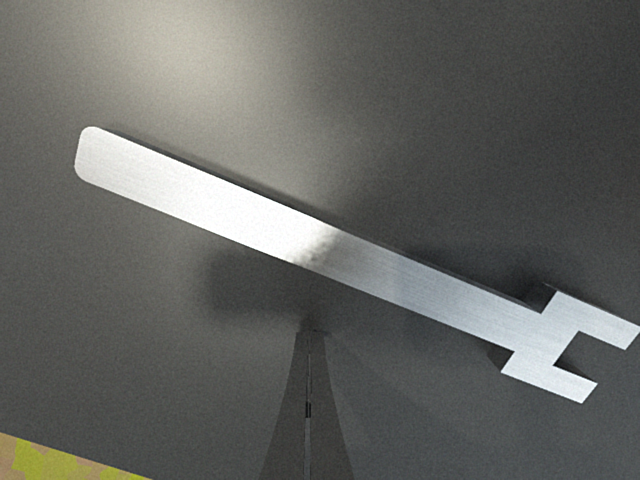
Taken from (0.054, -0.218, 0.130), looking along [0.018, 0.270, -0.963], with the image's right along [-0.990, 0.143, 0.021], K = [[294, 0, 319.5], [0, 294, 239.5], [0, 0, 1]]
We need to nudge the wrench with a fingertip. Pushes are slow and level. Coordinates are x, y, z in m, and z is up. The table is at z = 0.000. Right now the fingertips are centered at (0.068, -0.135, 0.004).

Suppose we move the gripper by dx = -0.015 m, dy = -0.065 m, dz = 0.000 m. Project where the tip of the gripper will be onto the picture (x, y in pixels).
(322, 199)

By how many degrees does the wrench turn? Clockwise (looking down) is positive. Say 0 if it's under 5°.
16
